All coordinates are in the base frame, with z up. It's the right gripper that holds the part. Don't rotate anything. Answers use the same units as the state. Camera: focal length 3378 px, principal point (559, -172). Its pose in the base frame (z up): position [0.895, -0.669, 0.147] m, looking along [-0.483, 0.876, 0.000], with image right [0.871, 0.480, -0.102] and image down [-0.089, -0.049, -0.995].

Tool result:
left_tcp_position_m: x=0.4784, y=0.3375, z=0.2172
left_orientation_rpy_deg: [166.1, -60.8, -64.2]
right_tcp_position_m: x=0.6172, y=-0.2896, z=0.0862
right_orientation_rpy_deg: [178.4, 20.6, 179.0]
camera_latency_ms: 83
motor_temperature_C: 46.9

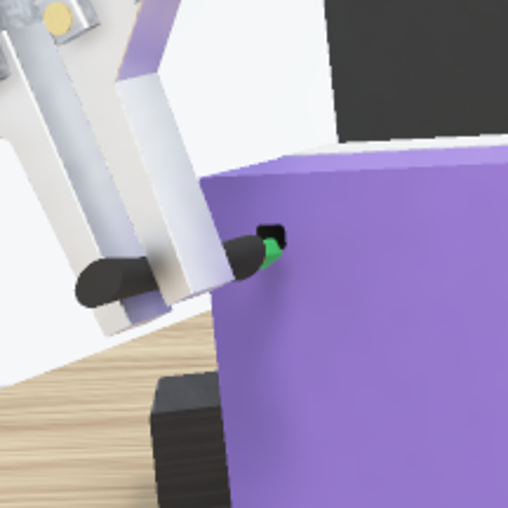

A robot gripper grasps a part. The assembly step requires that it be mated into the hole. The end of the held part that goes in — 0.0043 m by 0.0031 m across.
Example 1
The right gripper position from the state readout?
x=0.6172, y=-0.2896, z=0.0862

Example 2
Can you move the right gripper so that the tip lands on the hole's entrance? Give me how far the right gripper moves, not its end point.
x=-0.0014, y=0.0031, z=0.0019

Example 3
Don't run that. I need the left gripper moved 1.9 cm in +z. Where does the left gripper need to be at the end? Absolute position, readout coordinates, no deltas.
x=0.4784, y=0.3375, z=0.2362
